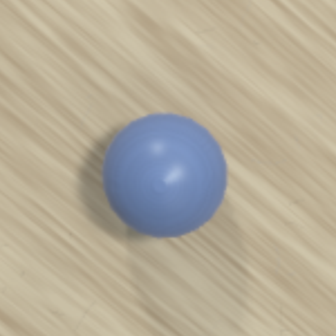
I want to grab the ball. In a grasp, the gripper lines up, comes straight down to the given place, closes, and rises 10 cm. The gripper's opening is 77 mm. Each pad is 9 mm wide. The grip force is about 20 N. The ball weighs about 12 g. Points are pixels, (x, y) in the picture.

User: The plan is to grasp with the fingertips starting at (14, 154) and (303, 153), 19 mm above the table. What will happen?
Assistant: It's held firmly, and lifts cleanly.
